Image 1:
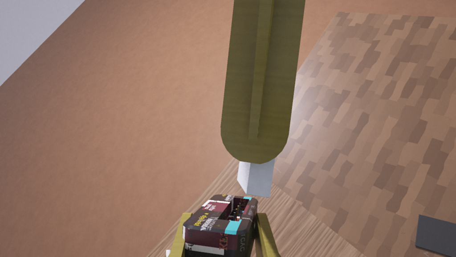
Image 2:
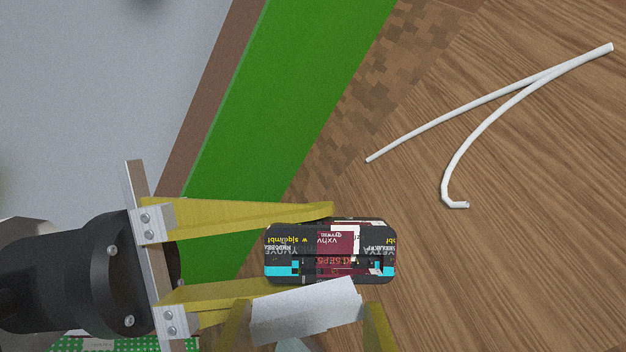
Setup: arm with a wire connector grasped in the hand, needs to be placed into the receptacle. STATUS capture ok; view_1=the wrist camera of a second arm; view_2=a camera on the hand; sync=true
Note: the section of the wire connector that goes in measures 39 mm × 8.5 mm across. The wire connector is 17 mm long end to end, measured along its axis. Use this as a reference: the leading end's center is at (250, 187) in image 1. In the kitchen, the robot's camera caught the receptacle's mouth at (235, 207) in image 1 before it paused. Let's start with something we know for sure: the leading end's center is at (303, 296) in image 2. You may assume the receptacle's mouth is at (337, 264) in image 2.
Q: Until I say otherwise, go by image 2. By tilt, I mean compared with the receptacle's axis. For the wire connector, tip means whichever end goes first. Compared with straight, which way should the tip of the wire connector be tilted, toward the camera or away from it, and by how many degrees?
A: Away from the camera, 5°

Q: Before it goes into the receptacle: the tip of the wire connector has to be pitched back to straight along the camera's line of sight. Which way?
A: Away from the lens

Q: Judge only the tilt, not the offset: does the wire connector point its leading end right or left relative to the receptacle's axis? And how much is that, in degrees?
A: Left, 3°

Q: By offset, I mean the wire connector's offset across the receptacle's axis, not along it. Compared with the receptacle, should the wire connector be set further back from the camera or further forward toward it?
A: Further forward

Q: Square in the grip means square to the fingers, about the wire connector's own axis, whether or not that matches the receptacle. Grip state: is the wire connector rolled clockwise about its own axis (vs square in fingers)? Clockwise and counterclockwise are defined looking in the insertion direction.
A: No

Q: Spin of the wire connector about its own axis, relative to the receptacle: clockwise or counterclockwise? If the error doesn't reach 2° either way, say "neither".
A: Counterclockwise
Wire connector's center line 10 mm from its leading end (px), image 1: (253, 164)
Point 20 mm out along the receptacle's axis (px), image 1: (237, 166)
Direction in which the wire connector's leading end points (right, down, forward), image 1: [-0.14, 0.99, -0.06]
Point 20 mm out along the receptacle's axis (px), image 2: (343, 283)
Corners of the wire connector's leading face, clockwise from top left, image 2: (253, 298), (349, 274), (353, 293), (258, 317)
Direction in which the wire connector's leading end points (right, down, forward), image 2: [-0.09, -0.22, 0.97]
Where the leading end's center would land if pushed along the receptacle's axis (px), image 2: (303, 282)
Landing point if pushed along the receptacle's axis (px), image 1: (249, 218)

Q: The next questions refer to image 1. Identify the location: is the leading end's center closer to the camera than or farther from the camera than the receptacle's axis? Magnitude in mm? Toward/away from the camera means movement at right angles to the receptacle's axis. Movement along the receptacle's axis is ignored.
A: Closer, 16 mm

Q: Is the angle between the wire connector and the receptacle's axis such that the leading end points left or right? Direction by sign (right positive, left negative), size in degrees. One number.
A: -5

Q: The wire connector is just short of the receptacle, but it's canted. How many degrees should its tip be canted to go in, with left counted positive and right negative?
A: -5°
